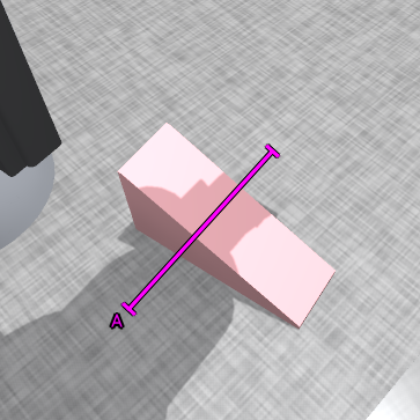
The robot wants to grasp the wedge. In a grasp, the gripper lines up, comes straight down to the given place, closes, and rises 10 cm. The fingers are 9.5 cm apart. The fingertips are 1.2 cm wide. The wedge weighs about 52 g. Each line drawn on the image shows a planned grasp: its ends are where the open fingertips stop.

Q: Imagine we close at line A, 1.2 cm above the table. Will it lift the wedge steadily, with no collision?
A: Yes
